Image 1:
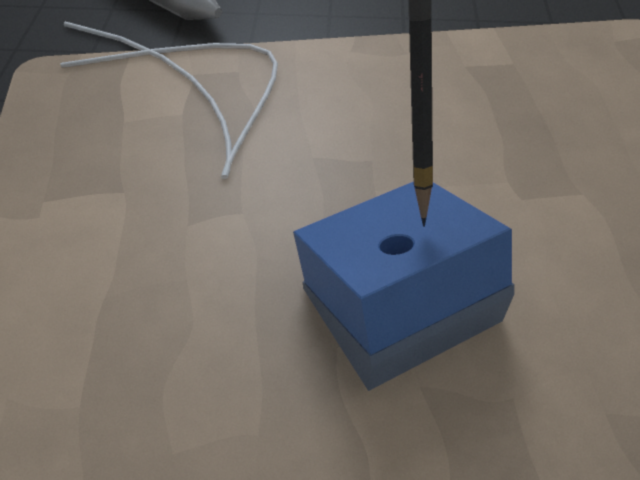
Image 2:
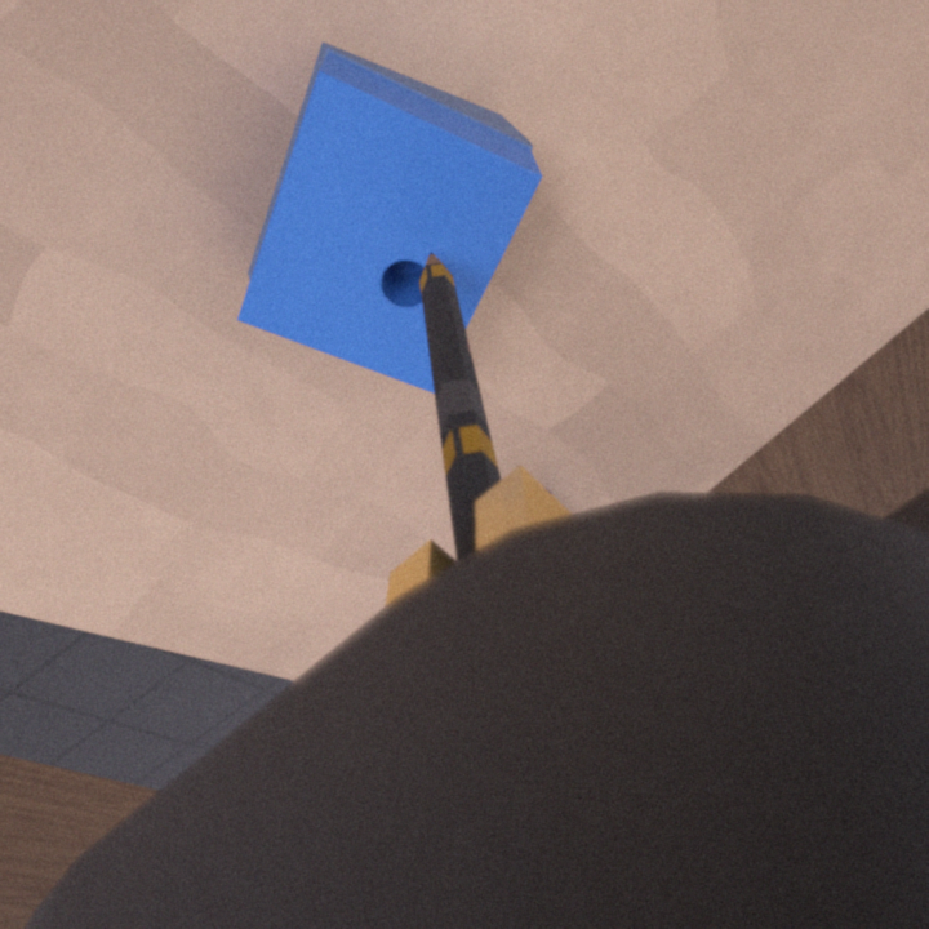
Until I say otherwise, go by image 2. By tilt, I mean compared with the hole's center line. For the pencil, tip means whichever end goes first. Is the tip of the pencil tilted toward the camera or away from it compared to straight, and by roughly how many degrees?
Away from the camera, 3°
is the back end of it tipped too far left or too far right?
right
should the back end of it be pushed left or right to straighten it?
left
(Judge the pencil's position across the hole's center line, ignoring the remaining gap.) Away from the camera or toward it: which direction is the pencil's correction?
Away from the camera.
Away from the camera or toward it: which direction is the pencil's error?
Toward the camera.
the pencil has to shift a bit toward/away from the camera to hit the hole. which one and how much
away, 10 mm
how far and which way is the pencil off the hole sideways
7 mm right
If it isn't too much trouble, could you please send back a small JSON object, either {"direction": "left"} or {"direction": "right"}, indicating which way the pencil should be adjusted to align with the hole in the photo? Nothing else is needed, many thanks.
{"direction": "left"}
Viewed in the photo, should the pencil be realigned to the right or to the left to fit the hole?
Left
